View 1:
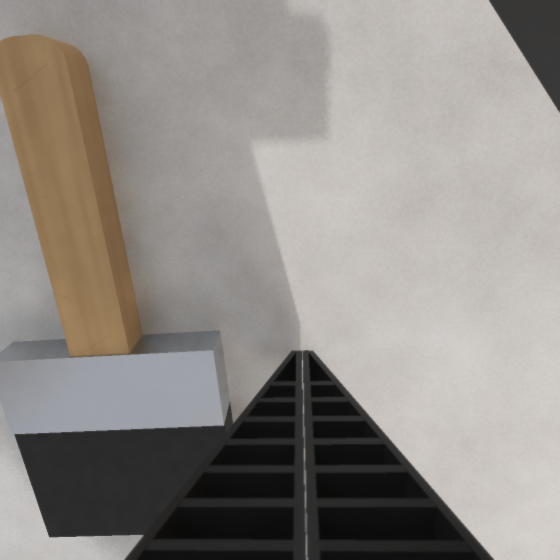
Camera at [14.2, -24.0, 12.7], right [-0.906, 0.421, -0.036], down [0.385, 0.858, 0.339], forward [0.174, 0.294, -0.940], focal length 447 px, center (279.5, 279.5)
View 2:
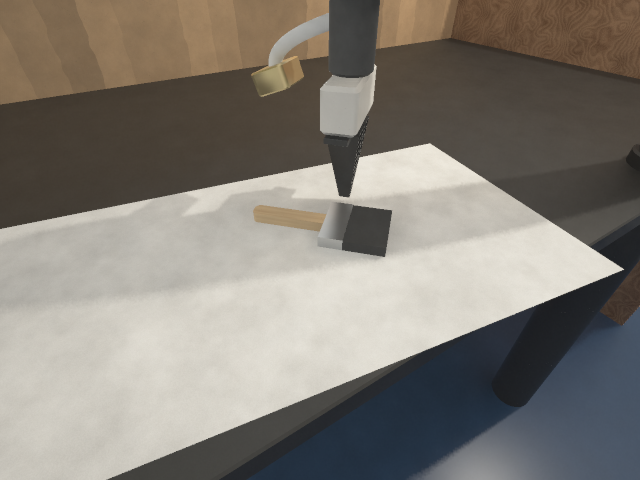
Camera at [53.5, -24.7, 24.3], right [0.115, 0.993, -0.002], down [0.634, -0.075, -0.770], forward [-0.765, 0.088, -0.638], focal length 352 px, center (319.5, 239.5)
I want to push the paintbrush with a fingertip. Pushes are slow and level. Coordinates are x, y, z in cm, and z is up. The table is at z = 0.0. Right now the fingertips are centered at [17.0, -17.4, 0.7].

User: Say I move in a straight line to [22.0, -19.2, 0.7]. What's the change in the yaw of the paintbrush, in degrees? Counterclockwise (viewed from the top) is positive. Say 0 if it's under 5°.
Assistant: 0
